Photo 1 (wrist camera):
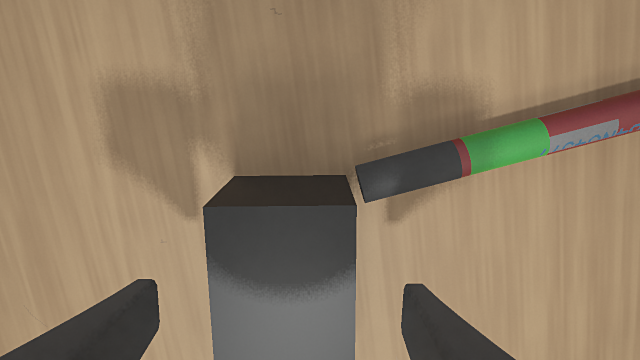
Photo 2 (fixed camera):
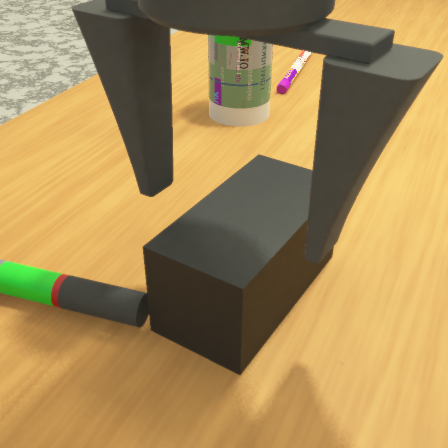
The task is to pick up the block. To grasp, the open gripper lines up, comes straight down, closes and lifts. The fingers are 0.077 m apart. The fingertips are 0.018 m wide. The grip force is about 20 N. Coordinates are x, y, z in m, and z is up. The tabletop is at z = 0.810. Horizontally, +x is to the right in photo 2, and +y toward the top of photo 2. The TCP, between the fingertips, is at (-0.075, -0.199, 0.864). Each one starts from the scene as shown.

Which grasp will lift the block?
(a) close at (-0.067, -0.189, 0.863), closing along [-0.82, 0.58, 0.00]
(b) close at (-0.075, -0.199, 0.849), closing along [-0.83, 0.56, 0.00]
(b)

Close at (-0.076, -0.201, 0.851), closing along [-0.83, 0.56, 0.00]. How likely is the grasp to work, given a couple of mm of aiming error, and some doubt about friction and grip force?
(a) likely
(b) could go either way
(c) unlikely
a

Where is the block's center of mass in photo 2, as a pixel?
(250, 252)
